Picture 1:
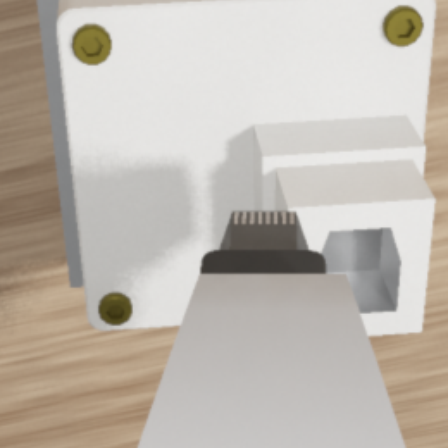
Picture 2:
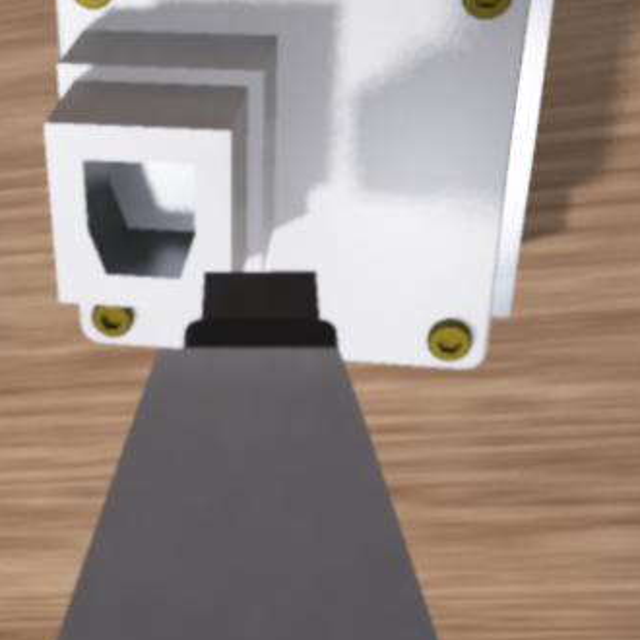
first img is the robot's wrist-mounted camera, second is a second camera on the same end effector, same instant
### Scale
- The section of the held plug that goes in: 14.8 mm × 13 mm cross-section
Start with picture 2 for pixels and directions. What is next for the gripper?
Swing the held plug's rear end 7° left and 3° to the far side, pivoting on its tip. Shift the held plug 17.8 mm left and 3.3 mm to the near side. Then push it straight in.
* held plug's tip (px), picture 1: (264, 255)
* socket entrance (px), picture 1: (357, 272)
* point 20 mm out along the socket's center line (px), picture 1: (385, 343)
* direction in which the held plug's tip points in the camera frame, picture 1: [0.07, -0.58, 0.81]
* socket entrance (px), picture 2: (140, 221)
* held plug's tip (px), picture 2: (259, 325)
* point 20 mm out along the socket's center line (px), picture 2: (103, 300)
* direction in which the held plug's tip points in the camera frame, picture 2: [0.07, -0.58, 0.81]
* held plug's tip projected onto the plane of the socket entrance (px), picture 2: (268, 292)
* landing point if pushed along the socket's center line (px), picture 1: (257, 229)
